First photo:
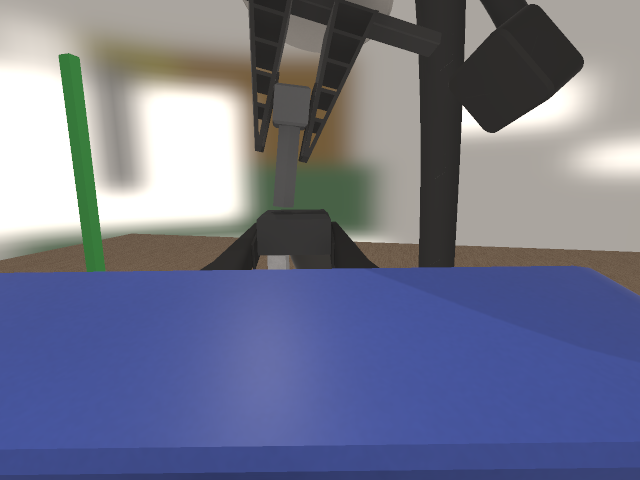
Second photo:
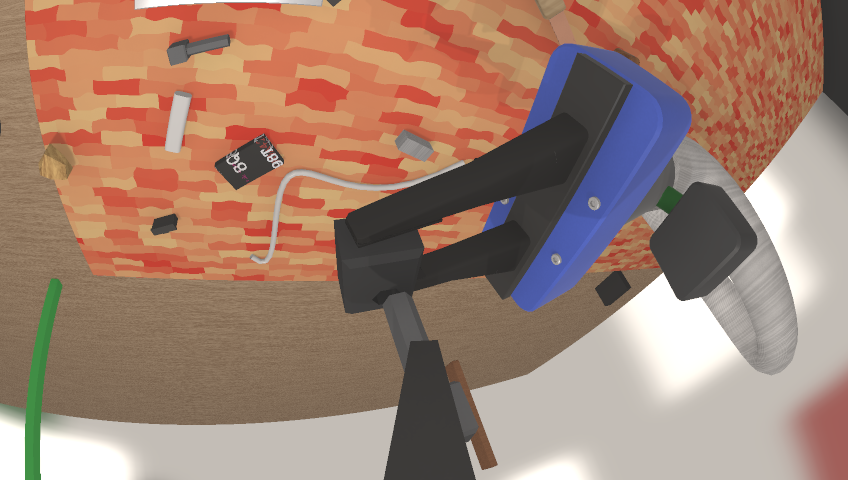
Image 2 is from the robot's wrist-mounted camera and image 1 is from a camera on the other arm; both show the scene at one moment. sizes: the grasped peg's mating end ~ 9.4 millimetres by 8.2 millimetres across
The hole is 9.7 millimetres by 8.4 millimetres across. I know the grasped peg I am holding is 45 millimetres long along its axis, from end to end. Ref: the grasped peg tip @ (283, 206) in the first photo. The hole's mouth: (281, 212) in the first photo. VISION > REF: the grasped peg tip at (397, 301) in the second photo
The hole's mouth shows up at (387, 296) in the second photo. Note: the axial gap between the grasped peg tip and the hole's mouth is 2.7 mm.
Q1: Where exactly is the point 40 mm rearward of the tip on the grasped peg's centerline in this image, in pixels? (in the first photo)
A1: (291, 102)

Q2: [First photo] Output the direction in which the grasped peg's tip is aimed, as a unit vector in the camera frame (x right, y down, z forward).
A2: [-0.09, 0.98, 0.17]

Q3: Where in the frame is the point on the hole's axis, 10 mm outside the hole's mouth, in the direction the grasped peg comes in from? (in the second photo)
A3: (395, 325)

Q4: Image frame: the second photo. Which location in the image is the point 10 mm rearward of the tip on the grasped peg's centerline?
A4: (407, 328)

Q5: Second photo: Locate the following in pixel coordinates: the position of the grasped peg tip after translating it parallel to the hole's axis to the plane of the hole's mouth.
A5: (395, 293)

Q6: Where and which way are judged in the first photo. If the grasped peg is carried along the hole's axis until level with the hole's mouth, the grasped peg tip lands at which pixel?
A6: (283, 212)

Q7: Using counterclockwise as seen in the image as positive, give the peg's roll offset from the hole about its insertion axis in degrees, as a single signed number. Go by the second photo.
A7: 5.5

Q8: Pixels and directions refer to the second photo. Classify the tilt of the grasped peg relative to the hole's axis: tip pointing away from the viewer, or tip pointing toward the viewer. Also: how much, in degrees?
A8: away, 5.9 degrees

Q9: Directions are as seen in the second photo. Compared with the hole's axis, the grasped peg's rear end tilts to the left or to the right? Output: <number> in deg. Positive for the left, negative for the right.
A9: -1.5

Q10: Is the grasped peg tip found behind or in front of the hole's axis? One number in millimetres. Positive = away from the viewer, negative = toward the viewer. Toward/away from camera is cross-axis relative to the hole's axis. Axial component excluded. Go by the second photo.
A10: -0.5
